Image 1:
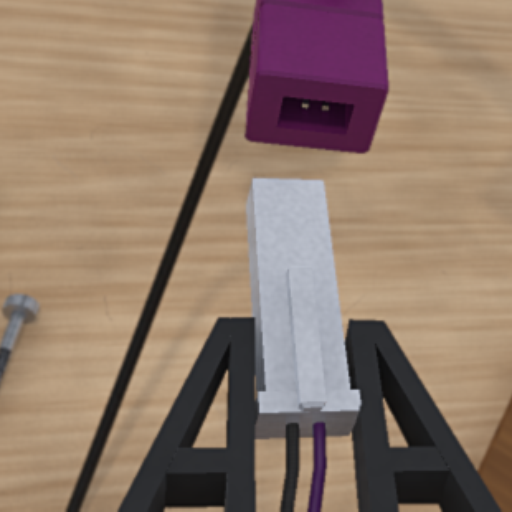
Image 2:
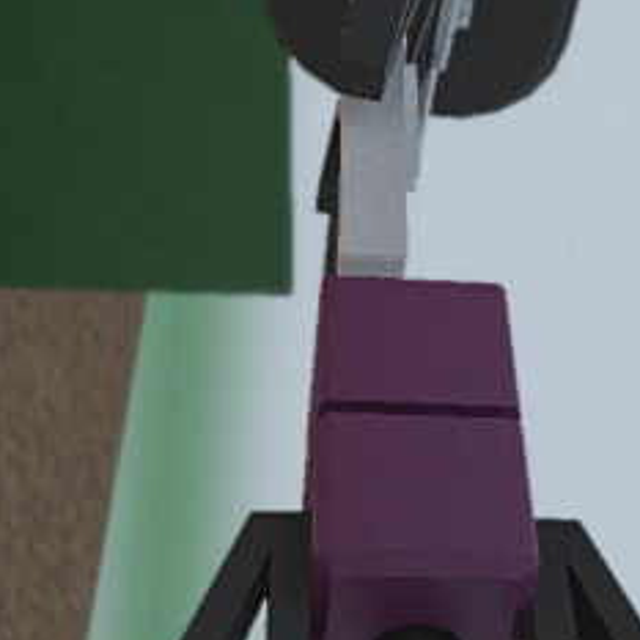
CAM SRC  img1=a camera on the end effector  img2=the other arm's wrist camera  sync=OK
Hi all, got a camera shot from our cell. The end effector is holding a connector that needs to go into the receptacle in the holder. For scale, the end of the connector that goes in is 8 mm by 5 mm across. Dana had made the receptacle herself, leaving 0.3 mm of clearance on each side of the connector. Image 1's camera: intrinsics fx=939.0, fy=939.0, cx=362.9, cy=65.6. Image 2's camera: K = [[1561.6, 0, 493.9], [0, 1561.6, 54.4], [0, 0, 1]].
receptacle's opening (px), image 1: (315, 116)
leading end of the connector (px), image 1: (284, 191)
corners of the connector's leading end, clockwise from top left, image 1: (252, 176), (323, 178), (314, 205), (245, 203)
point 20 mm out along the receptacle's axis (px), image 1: (314, 257)
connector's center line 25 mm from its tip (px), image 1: (303, 403)
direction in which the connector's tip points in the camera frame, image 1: [-0.13, -0.71, 0.69]
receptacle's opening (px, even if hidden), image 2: (403, 359)
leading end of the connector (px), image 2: (371, 293)
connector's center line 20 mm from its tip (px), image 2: (371, 121)
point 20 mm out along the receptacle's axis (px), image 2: (396, 184)
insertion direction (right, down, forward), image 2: [0.08, 0.55, -0.83]
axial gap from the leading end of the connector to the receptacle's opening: 10.3 mm
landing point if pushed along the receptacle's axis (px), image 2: (373, 390)
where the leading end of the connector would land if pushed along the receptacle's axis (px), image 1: (286, 123)
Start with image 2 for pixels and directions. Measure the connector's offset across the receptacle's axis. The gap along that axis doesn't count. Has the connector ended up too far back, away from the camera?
Yes
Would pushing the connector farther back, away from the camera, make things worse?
Yes
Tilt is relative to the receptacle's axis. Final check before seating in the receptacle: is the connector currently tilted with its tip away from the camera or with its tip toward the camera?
It is tilted with its tip 5.7° away from the camera.
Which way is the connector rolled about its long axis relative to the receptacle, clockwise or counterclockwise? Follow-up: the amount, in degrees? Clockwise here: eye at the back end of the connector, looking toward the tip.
clockwise, 1.3°
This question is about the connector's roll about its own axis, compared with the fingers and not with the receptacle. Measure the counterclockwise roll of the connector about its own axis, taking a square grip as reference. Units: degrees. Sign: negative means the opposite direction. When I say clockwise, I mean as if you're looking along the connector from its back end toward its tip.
-4.3
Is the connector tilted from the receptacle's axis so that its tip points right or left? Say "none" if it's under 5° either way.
none
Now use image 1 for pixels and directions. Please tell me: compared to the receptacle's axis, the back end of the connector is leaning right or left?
right
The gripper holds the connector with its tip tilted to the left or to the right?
The tip is tilted to the left.
